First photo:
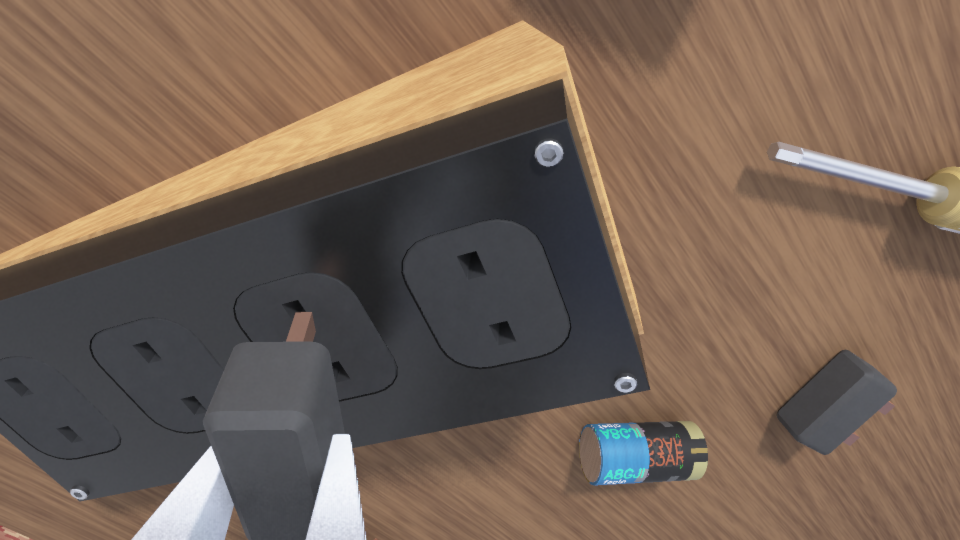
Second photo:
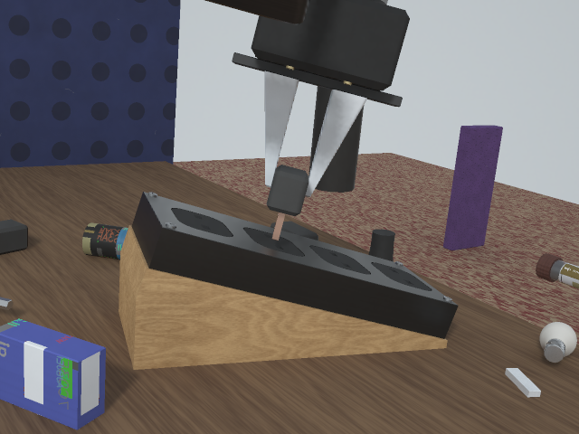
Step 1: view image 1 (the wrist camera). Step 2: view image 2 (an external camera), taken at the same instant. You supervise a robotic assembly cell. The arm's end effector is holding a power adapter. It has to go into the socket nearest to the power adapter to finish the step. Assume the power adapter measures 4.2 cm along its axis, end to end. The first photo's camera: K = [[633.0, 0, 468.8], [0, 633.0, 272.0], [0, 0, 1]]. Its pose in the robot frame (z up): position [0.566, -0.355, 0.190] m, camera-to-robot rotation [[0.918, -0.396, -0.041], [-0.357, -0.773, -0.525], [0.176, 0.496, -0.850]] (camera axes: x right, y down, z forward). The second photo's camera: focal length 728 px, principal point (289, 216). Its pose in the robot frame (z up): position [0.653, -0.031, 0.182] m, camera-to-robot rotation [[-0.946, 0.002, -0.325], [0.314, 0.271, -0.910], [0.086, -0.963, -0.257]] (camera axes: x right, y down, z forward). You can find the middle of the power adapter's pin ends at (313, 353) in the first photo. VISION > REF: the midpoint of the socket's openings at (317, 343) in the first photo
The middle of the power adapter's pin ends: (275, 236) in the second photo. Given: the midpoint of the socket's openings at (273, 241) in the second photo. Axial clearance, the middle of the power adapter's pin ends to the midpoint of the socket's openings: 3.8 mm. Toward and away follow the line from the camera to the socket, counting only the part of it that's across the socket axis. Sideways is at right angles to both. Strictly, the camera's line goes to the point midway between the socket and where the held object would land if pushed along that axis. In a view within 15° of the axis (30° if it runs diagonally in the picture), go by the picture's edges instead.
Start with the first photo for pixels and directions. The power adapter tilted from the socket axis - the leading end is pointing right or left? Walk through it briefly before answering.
Leading end at (313, 353)
30 mm back along its center line: (287, 447)
If it were straight, that would be at (275, 446)
The difference has a component of 11.3 px right
At about 4.6 px/mm, that's 11.3 / 4.6 = 2.5 mm
Its back end leans asin(2.5 / 30) = 5° that way, so its leading end points left
=> left
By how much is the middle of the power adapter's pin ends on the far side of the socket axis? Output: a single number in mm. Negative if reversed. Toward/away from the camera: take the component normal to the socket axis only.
-0.1
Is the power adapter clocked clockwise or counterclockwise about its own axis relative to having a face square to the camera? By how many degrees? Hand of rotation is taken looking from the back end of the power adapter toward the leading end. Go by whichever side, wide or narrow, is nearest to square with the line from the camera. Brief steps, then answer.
Across its leading end, its midline runs from (305, 353) to (320, 352)
Square to the camera, that would run from (305, 351) to (320, 354)
So it's rolled about 20° counterclockwise
=> 20° counterclockwise
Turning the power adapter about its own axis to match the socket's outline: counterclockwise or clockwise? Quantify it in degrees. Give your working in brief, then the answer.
Across its leading end, its midline runs from (305, 353) to (320, 352)
Matched to the socket, that would run from (306, 355) to (319, 350)
So it's rolled about 21° clockwise
=> 21° counterclockwise
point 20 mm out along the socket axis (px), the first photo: (294, 399)
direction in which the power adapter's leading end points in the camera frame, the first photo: [-0.01, -0.59, 0.81]
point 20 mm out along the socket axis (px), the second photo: (284, 211)
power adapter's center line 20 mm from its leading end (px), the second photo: (283, 205)
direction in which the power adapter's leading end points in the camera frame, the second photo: [-0.25, 0.95, 0.16]
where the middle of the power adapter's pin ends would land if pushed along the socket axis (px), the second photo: (273, 241)
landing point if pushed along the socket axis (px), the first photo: (317, 343)
